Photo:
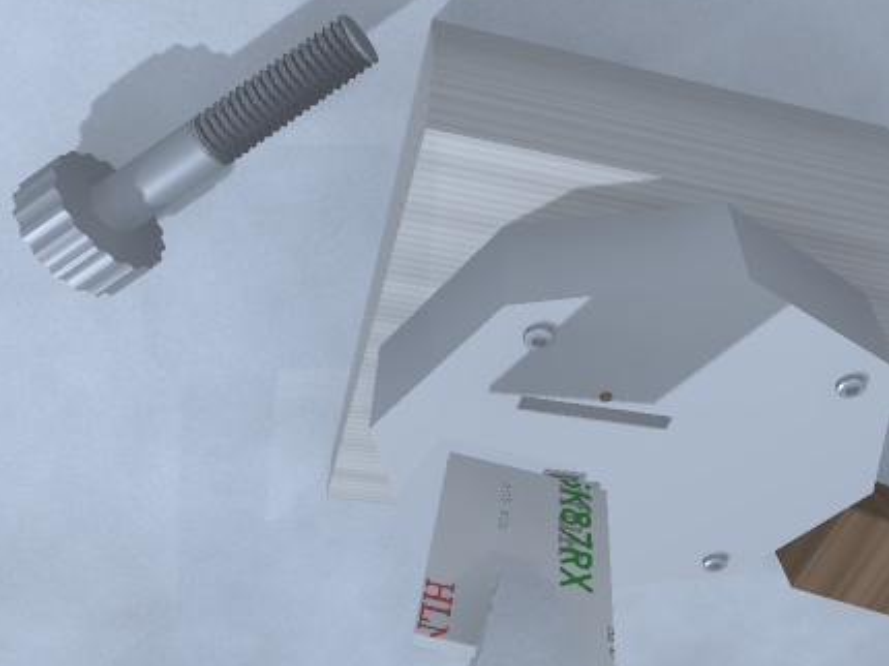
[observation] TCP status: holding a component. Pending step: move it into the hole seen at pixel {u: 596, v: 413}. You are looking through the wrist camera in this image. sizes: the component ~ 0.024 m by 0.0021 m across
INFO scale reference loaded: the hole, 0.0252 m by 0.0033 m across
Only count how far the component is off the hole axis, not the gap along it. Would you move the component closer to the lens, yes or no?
No
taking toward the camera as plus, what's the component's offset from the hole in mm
+1.0 mm
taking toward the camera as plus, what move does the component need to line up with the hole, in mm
-1.0 mm
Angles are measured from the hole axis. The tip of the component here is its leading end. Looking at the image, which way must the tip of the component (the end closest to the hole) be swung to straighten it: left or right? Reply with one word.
left
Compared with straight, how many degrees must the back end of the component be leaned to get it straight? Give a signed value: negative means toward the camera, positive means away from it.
+18°
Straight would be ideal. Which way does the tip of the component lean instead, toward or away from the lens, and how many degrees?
Away from the lens, 18°
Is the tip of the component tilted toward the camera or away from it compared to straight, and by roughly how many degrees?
Away from the camera, 18°
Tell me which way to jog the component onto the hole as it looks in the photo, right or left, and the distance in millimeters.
Right, 11.2 millimeters
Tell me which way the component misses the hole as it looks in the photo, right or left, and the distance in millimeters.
Left, 11.2 millimeters
